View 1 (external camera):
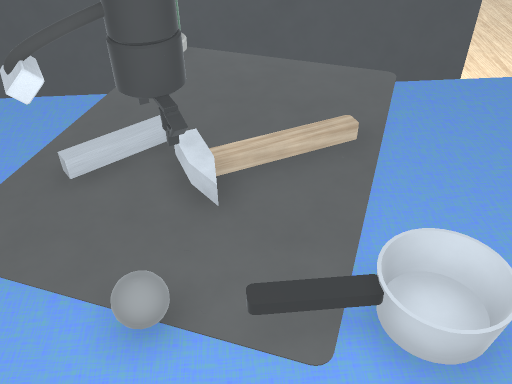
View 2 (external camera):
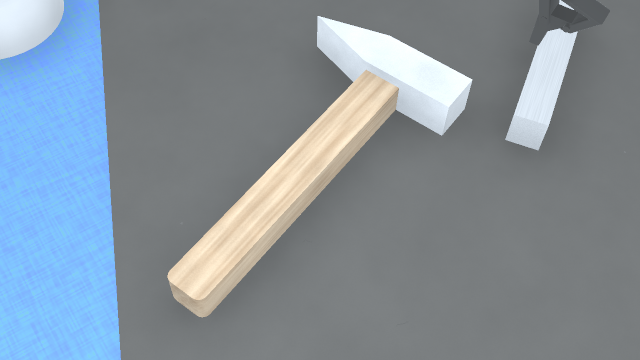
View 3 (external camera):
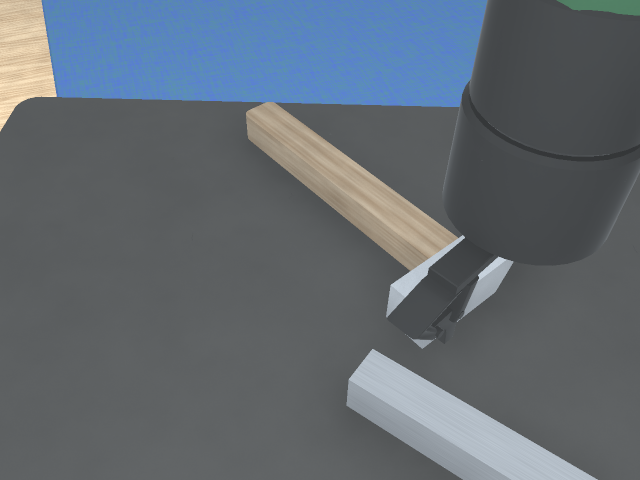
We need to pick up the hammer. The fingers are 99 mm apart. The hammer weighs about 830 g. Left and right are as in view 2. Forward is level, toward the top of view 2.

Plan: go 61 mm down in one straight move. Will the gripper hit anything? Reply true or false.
true
